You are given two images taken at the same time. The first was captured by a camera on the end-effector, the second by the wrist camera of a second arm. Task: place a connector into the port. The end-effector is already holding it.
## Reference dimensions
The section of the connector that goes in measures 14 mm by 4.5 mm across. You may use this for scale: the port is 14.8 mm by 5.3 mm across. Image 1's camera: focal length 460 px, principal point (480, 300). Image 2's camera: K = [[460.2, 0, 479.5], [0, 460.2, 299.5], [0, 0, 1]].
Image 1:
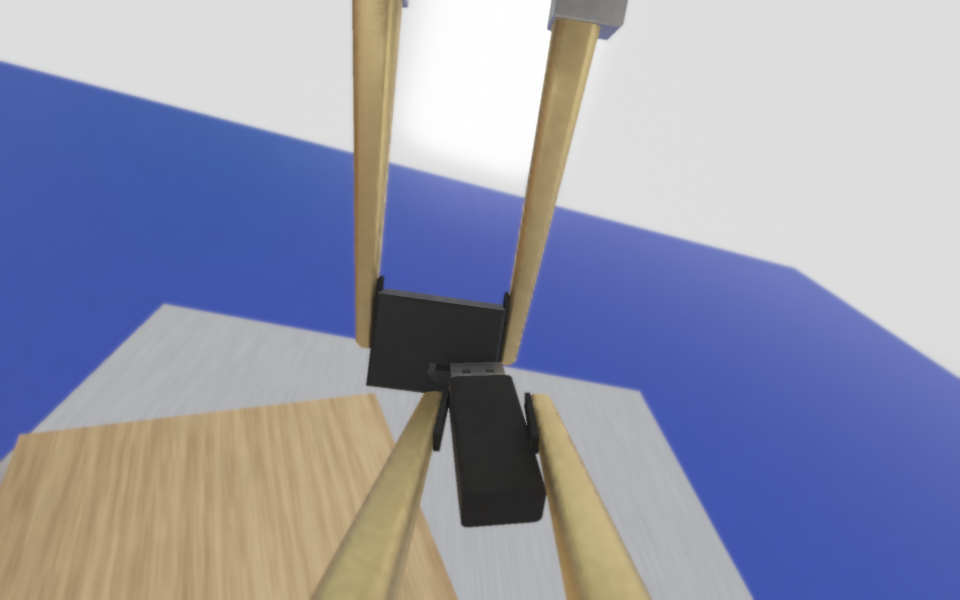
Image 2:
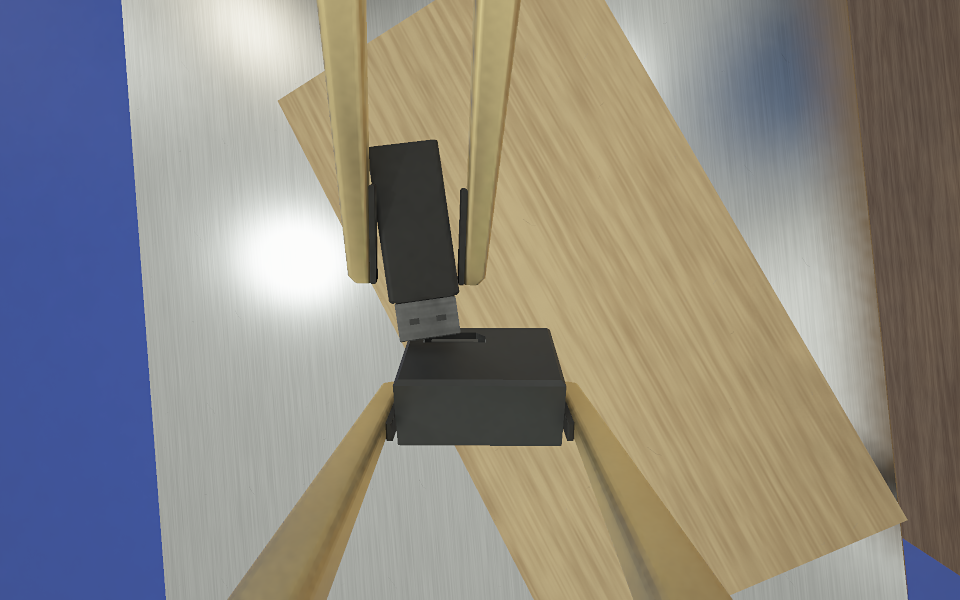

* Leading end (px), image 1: (475, 368)
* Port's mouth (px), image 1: (454, 375)
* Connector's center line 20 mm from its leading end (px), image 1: (485, 419)
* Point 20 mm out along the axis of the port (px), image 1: (453, 398)
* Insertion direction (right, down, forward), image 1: [-0.04, -0.11, 0.99]
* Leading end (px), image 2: (430, 337)
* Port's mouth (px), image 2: (454, 337)
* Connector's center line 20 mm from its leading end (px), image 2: (418, 252)
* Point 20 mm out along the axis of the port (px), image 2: (452, 258)
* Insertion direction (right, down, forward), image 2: [0.00, 0.92, 0.38]
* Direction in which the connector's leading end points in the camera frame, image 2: [0.14, 0.99, 0.03]
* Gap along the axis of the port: 1.7 mm
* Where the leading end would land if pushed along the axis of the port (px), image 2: (431, 343)
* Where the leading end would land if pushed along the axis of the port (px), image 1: (475, 367)
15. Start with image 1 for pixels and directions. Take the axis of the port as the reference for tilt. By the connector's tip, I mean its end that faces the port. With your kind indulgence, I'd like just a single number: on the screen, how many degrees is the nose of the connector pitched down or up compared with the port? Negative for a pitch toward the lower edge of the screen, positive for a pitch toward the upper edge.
+22°
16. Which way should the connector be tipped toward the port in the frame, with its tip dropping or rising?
dropping
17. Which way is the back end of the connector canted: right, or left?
It's canted right.
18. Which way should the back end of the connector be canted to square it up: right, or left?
It should be canted left.
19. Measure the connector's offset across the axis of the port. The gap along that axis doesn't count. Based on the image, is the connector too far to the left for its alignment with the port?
No
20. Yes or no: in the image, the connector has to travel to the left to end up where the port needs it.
Yes
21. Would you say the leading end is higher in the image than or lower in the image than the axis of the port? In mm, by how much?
2.4 mm higher
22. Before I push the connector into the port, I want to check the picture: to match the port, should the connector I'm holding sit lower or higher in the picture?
lower
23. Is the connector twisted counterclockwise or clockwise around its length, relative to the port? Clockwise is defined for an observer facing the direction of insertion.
Counterclockwise
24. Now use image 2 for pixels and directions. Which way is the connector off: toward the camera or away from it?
Toward the camera, 2.6 mm.
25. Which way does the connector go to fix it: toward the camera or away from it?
Away from the camera, 2.6 mm.
